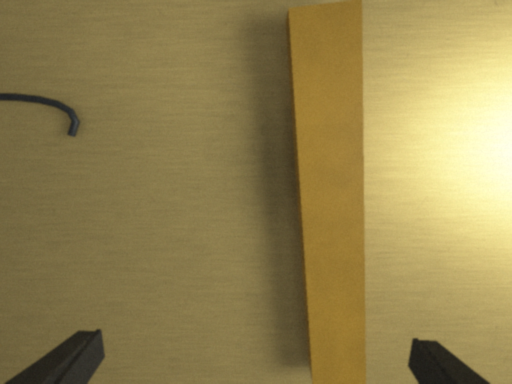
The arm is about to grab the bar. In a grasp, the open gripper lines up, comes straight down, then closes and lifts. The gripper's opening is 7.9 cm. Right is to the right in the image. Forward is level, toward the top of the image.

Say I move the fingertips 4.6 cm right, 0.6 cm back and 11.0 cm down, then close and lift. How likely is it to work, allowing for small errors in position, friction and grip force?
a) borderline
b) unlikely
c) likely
a

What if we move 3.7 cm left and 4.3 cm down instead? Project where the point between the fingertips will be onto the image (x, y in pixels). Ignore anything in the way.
[167, 264]
